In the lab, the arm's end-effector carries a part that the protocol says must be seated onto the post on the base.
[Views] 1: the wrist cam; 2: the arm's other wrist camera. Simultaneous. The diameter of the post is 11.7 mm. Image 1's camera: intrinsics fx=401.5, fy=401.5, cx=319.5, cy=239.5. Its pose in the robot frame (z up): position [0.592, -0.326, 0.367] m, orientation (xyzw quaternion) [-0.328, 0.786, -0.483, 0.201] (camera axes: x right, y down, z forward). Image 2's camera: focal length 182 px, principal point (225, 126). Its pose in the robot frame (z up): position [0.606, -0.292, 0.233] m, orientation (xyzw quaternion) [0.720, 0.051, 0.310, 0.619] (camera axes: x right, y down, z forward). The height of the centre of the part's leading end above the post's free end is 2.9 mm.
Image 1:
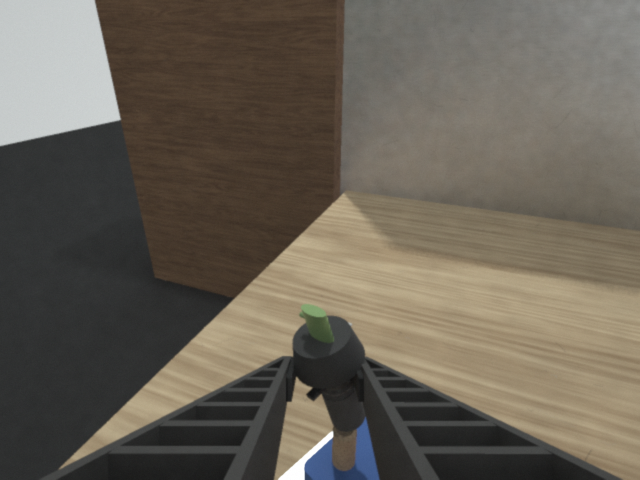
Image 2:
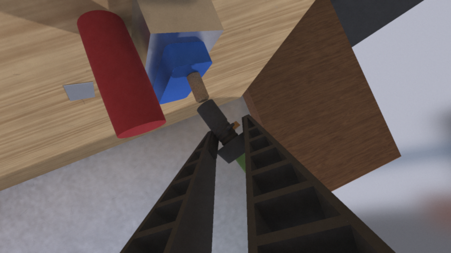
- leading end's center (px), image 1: (348, 416)
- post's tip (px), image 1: (344, 428)
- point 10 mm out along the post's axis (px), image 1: (345, 413)
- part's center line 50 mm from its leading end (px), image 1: (322, 339)
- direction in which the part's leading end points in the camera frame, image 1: [0.25, 0.86, 0.45]
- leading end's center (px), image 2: (204, 105)
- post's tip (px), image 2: (203, 100)
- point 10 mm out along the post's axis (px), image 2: (208, 111)
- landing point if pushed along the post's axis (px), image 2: (203, 102)
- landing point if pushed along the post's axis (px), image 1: (348, 420)

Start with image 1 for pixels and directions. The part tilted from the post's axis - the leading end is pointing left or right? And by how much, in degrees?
right, 14.4°

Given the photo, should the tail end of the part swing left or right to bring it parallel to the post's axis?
right

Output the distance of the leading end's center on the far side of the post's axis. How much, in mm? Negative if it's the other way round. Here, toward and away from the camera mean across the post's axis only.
4.6

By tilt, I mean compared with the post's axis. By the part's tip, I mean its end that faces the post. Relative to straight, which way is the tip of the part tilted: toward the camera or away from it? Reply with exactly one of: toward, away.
away

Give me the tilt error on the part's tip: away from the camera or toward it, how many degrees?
Away from the camera, 2.4°

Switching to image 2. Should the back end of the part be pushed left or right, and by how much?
Left, 13.6°

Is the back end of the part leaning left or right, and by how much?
Right, 13.6°

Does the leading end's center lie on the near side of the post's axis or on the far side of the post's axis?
far side

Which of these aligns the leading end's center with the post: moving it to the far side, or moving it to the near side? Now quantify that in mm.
near side, 4.8 mm
